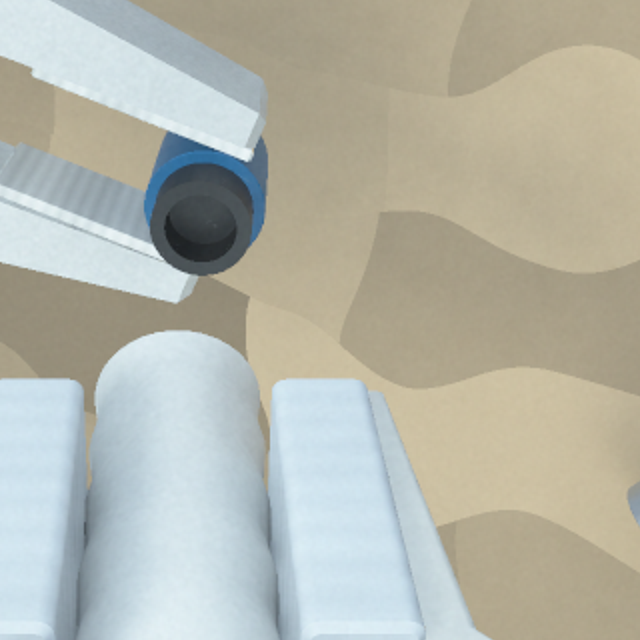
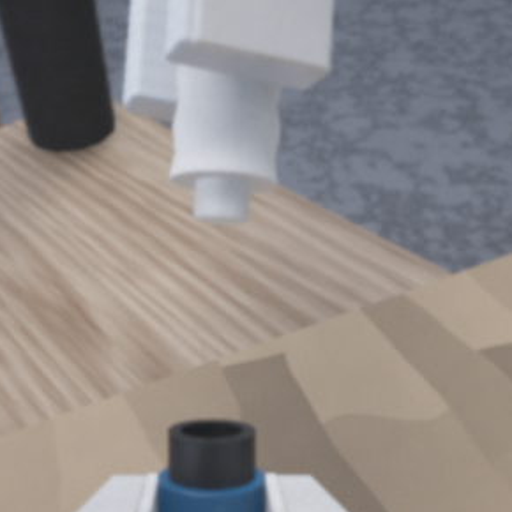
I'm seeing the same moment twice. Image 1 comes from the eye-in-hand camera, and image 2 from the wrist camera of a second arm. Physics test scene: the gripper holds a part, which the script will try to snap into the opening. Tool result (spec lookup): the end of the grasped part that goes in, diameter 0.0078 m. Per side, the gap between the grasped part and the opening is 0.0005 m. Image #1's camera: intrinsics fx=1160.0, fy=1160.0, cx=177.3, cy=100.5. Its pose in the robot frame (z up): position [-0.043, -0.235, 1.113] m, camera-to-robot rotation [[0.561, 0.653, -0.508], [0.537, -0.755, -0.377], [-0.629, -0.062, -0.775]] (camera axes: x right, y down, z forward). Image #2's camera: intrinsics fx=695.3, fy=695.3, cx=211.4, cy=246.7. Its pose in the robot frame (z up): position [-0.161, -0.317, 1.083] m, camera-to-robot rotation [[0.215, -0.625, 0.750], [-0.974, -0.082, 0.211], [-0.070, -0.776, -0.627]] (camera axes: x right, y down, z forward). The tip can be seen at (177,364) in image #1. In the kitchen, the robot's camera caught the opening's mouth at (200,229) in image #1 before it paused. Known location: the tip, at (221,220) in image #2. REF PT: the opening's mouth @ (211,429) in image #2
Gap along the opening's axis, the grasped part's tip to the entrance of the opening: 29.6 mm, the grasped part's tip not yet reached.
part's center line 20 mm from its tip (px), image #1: (177,512)
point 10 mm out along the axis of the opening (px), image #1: (193,264)
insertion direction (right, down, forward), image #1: [0.09, -0.30, 0.95]
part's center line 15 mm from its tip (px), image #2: (227,118)
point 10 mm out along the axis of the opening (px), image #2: (211,359)
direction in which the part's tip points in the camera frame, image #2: [-0.06, 0.99, -0.12]
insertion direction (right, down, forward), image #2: [0.00, 1.00, 0.00]
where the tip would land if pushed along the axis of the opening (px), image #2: (221,428)
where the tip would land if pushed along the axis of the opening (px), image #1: (200,240)
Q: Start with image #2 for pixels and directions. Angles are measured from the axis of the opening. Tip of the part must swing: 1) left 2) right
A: 2
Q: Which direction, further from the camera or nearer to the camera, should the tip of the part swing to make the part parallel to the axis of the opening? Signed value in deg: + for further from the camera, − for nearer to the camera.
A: 7.2
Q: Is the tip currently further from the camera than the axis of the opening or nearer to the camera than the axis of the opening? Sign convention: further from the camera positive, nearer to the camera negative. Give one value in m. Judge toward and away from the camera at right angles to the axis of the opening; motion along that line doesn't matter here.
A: 0.0006
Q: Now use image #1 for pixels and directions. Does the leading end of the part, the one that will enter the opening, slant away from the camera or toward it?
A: toward
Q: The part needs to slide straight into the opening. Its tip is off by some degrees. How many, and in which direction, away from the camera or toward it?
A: 4.9 degrees, toward the camera.
